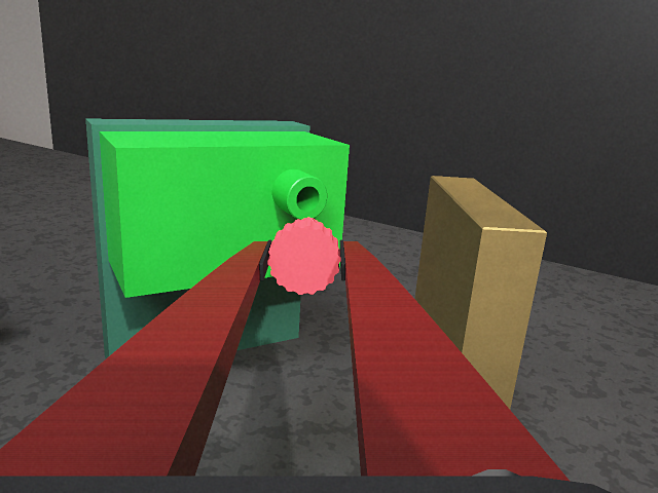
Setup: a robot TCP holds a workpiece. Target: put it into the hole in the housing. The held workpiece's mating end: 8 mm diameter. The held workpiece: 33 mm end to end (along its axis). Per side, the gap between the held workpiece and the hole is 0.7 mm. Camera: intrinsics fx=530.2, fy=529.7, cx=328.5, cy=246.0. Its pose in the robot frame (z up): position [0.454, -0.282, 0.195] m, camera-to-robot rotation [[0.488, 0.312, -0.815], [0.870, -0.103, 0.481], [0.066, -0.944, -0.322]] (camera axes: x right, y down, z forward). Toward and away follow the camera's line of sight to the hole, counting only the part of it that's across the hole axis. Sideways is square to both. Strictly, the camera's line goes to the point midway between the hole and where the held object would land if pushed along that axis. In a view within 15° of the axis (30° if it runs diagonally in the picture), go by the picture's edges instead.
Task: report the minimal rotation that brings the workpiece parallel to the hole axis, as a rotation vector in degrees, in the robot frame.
[0, 2, 29]
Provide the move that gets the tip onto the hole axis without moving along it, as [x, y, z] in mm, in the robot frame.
[0.0, 11.4, 3.5]
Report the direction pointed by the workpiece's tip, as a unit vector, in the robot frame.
[-0.87, 0.49, -0.04]
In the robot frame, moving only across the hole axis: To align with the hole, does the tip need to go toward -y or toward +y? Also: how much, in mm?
+y, 11 mm
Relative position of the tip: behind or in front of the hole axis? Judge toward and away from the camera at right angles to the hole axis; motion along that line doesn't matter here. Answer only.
In front
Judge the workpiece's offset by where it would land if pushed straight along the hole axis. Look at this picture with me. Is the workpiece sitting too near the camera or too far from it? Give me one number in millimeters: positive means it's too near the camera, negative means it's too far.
+8 mm
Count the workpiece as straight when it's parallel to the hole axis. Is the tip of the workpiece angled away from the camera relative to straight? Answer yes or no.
yes
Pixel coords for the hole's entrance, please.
[308, 198]
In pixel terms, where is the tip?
[308, 228]
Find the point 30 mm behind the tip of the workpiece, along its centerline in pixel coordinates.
[304, 257]
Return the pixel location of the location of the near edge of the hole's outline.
[298, 193]
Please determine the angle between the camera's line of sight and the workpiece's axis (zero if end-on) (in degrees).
15°
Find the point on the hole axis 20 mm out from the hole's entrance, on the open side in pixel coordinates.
[335, 213]
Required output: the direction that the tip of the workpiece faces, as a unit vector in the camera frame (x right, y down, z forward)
[0.00, -0.29, 0.96]
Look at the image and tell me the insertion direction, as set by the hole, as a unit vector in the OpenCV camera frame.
[-0.49, -0.31, 0.82]
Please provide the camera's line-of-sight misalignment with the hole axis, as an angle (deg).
31°
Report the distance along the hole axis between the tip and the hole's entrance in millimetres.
23 mm
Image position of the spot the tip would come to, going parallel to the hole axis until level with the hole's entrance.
[279, 210]
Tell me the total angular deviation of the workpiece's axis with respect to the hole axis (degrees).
29°
